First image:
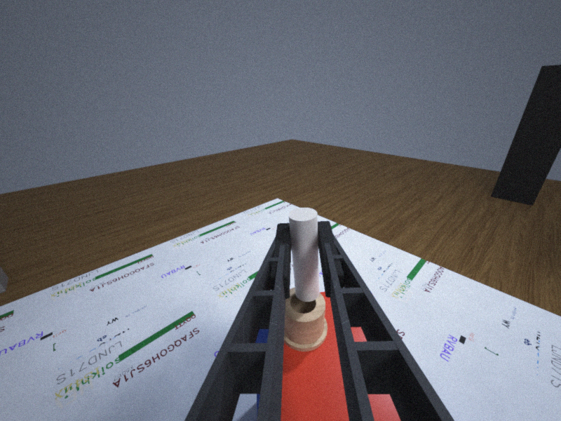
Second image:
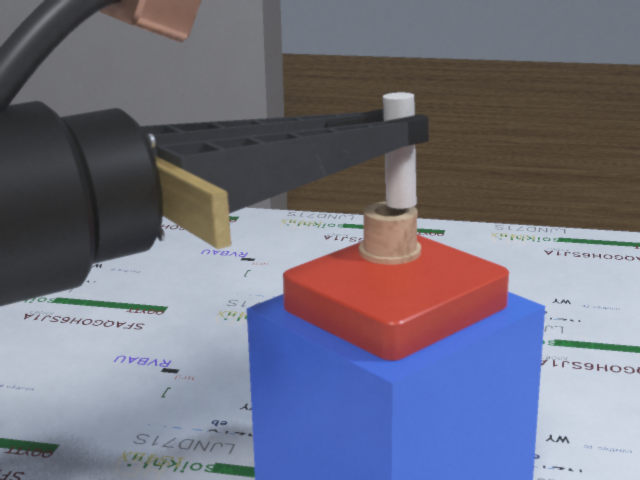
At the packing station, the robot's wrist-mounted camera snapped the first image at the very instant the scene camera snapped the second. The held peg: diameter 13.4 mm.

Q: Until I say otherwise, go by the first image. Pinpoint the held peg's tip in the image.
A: (307, 292)
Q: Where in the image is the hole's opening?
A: (303, 302)
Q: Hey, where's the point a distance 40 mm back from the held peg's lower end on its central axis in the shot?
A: (303, 230)
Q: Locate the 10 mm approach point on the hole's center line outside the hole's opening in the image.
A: (303, 288)
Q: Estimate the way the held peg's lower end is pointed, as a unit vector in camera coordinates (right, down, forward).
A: [0.08, 0.90, 0.43]
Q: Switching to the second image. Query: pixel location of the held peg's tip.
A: (401, 203)
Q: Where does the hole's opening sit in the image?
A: (390, 210)
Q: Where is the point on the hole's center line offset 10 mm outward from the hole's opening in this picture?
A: (390, 189)
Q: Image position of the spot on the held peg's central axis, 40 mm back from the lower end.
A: (399, 116)
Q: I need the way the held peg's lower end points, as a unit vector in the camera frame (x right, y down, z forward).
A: [0.05, 0.94, 0.34]
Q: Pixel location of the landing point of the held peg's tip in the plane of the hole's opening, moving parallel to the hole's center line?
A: (401, 210)
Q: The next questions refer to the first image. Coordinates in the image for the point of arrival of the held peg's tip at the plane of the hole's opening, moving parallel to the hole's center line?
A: (307, 296)
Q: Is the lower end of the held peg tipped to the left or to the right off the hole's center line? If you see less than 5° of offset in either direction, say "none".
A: none
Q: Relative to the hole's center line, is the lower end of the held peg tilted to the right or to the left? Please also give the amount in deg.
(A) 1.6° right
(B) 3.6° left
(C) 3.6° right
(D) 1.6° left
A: C
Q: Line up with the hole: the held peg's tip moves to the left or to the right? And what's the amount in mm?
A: left, 2.2 mm
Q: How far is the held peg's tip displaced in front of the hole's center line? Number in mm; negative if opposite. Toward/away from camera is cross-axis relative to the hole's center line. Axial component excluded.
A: -4.4
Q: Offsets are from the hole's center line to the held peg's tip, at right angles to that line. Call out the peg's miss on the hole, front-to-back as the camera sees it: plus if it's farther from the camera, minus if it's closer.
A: +4.4 mm
